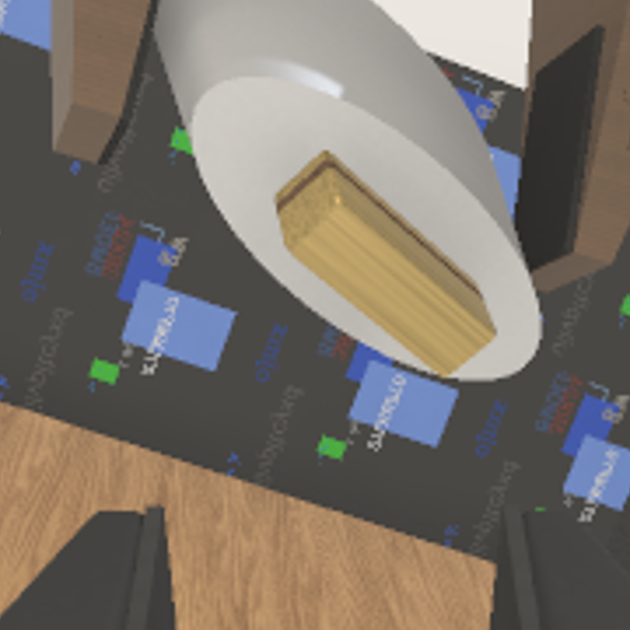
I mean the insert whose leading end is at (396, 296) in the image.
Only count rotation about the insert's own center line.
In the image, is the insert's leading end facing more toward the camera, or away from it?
Toward
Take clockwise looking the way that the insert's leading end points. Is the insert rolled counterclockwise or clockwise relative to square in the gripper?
Counterclockwise
